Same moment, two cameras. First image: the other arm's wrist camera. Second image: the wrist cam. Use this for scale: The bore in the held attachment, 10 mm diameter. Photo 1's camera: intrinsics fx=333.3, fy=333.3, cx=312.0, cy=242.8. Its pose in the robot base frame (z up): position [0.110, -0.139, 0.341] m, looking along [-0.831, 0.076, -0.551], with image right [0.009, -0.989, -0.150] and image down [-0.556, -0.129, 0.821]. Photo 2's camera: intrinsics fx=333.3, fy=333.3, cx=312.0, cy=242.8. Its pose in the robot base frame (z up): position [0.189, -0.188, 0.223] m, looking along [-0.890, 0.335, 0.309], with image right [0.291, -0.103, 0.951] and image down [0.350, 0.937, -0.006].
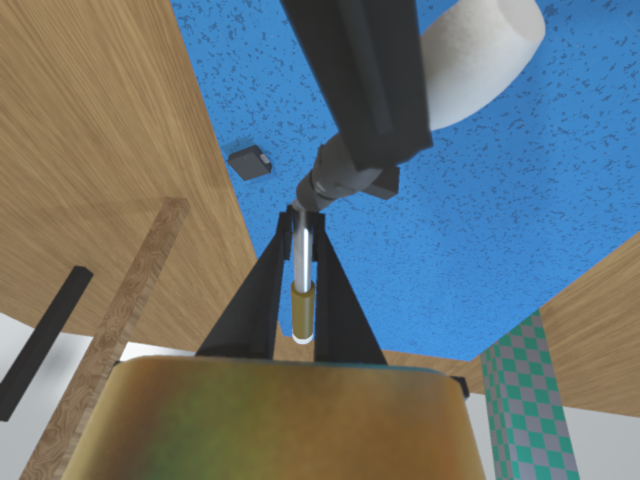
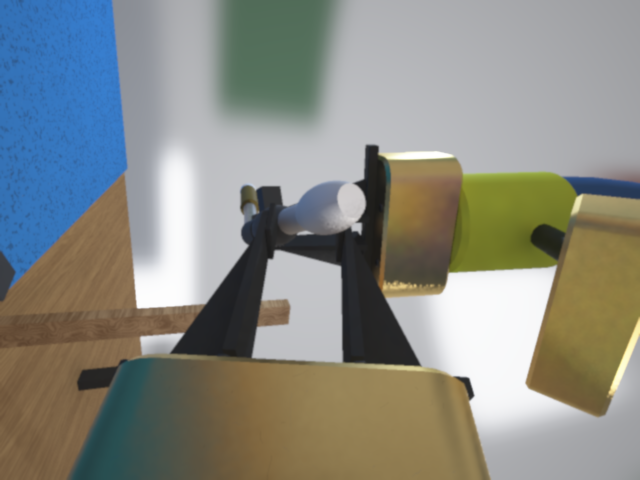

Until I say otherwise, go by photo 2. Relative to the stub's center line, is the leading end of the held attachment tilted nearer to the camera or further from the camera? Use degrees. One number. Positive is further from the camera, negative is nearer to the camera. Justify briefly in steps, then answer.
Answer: Leading end at [253, 233]
50 mm back along its center line: [296, 219]
If it were straight, that would be at [256, 270]
The difference has a component of 41.1 px nearer to the camera
At about 2.13 px/mm, that's 41.1 / 2.13 = 19.3 mm
Its back end leans asin(19.3 / 50) = 23° that way, so its leading end points further from the camera
Answer: +23
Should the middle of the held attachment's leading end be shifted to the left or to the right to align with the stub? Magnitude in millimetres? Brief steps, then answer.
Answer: Leading end at [253, 233], stub at [252, 237]
Gap along the axis ≈ 4.8 mm
Pushed straight on, it lands at [252, 230]
Its miss has a component of 1.0 px to the right
Scale that way ≈ 1.74 px/mm
Offset = 1.0 / 1.74 = 0.6 mm
Answer: left, 0.6 mm
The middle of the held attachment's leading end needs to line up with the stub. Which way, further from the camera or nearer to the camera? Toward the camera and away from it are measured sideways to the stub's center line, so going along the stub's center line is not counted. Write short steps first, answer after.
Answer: Photo 2: leading end at [253, 233], stub at [252, 237]
Photo 1: leading end at [312, 194], stub at [303, 202]
Let g be the gap along the axis, d the offset away from photo 2's camera, and s the offset to the right in photo 2
s ≈ 0.6 mm
In photo 2 it looks -2.0 mm out along the axis: 0.33 g + 0.94 d = -2.0
In photo 1 it looks 3.0 mm out along the axis: 0.72 g + 0.02 d - 0.69 s = 3.0
Solving: g = 4.8 mm, d = -3.8 mm
Answer: further
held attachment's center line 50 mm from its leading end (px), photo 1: [385, 130]
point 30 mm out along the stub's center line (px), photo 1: [303, 139]
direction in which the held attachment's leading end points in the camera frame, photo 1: [-0.40, 0.22, 0.89]
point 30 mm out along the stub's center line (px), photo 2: [254, 256]
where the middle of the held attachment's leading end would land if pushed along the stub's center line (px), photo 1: [312, 203]
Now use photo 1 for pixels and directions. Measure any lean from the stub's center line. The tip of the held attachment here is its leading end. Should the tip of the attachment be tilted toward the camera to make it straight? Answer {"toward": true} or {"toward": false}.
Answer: {"toward": true}
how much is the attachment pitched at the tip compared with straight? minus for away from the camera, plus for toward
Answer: -25°
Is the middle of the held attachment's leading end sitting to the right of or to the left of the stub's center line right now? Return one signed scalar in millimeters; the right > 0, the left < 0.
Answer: +3.8
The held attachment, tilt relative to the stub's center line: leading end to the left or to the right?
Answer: left
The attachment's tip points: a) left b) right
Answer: a
